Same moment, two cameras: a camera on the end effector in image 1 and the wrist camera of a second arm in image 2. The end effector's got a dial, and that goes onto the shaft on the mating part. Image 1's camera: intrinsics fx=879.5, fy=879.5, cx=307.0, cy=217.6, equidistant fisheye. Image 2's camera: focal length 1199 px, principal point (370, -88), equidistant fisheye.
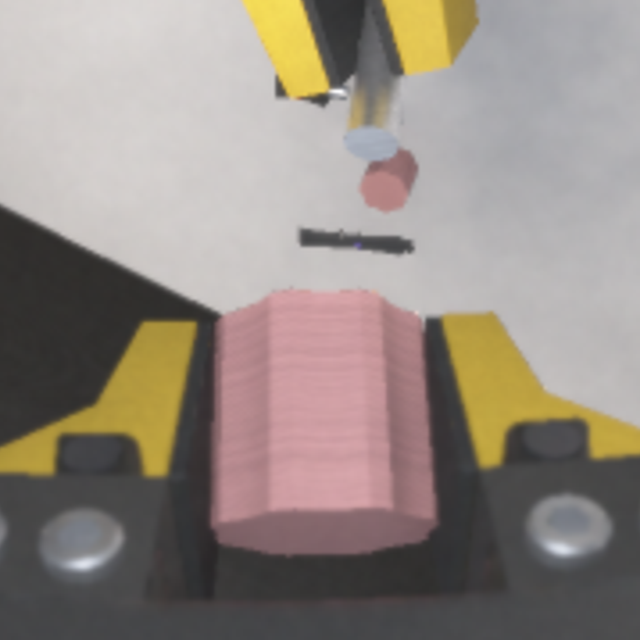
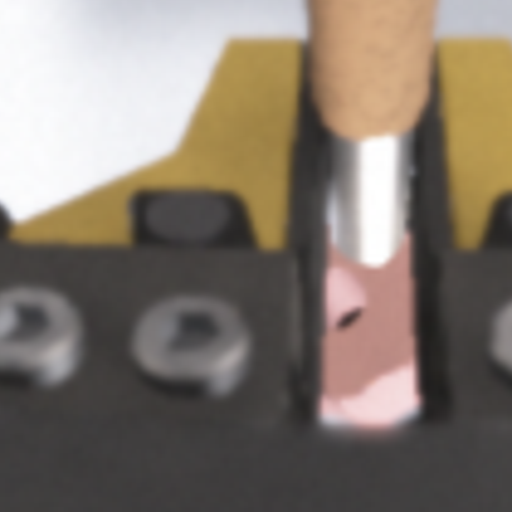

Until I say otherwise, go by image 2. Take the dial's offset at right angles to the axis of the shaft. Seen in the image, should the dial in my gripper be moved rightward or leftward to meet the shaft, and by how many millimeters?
Rightward, 3.4 mm
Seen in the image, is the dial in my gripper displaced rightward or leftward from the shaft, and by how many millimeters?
Leftward, 3.4 mm
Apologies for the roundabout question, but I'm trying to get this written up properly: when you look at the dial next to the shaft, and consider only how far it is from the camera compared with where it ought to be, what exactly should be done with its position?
Move it closer to the camera
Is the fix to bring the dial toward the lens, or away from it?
Toward the lens, 1.1 mm.
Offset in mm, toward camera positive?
-1.1 mm
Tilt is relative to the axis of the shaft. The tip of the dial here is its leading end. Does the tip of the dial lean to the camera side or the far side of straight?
It leans to the camera side, by 3.7°.
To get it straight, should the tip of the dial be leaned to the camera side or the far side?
Lean it 3.7° to the far side.
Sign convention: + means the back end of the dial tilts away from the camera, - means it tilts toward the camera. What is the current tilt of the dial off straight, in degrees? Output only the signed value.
+3.7
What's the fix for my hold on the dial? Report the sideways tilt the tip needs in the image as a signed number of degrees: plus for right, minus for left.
9.3°
